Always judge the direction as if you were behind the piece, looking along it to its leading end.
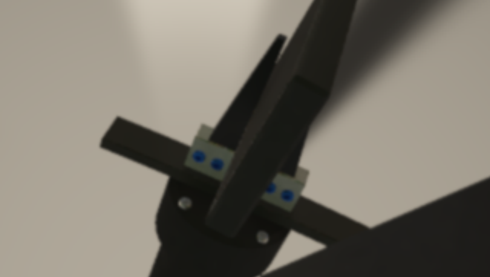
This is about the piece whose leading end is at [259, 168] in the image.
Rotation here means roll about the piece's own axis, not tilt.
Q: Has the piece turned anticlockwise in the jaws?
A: Yes
